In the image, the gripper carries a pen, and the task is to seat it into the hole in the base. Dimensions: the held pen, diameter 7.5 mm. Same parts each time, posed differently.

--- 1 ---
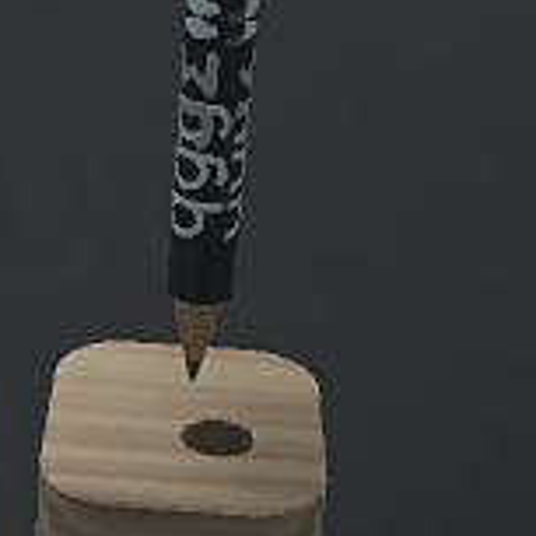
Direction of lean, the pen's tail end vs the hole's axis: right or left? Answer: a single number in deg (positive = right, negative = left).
0

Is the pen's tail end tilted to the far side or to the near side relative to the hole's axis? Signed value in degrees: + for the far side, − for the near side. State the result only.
0
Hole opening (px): (217, 436)

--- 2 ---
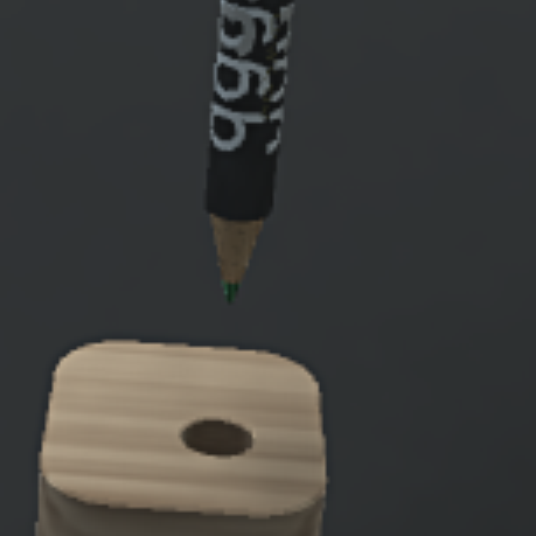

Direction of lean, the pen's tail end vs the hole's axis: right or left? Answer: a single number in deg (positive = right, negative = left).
0

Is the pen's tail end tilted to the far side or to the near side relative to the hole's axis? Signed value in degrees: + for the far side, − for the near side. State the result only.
0
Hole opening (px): (217, 436)

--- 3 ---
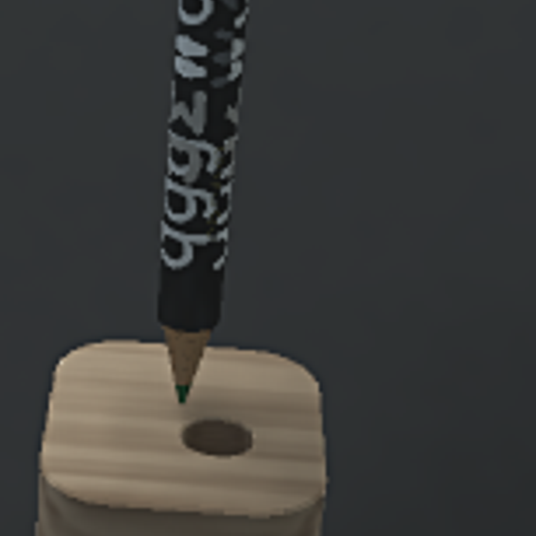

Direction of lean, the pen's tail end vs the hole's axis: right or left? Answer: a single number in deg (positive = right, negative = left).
0

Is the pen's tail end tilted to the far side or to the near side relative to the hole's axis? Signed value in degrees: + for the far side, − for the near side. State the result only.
0
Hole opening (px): (217, 436)

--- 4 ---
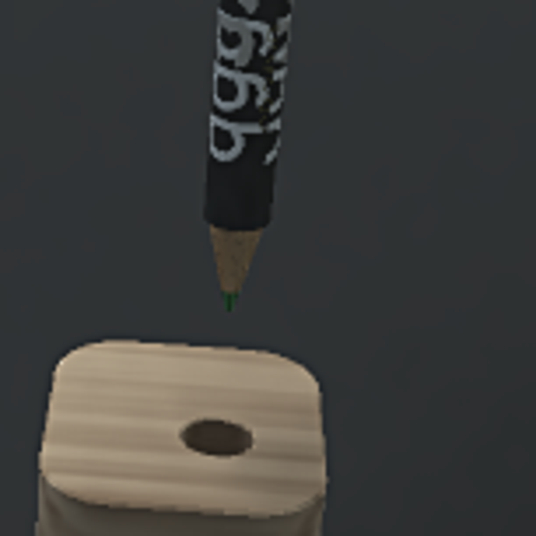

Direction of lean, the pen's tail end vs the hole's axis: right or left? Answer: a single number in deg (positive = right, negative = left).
0

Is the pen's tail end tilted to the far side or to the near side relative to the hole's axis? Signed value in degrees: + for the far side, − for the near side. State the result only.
0
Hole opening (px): (217, 436)

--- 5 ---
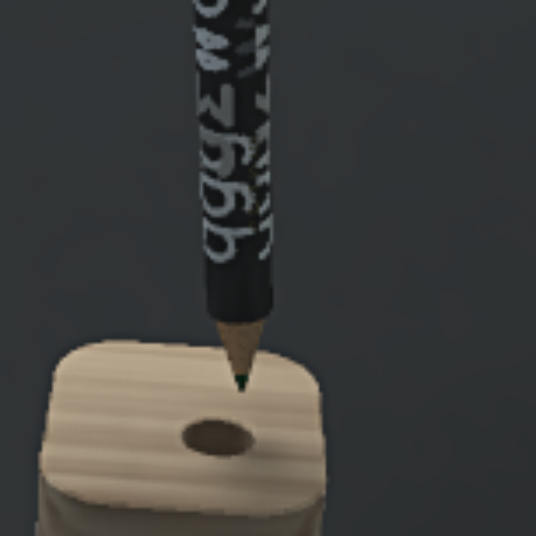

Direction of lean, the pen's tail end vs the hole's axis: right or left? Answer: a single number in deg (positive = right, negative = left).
-6

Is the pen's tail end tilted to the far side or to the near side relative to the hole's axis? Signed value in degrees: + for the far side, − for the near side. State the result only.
-7
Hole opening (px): (217, 436)

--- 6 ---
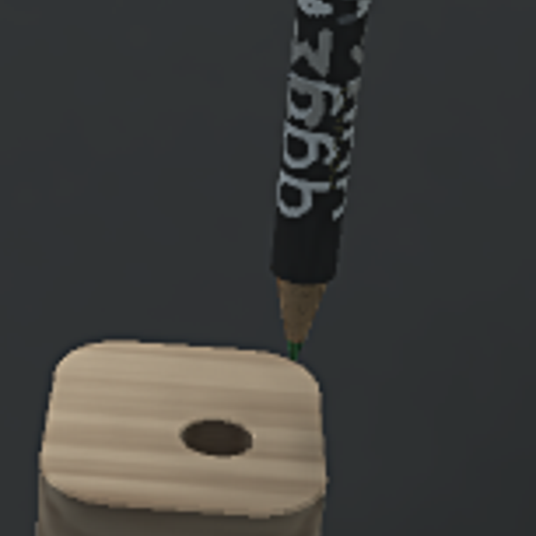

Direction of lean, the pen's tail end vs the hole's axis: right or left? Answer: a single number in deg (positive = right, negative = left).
0

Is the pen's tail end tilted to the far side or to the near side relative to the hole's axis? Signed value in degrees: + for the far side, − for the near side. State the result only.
0
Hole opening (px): (217, 436)
